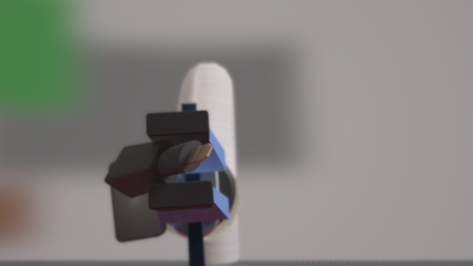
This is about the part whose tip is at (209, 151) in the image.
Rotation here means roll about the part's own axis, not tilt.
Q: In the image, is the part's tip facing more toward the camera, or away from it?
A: Toward
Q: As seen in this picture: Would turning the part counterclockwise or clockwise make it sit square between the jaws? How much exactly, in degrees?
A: Counterclockwise, 31 degrees
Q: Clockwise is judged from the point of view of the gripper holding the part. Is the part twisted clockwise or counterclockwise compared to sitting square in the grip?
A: Counterclockwise
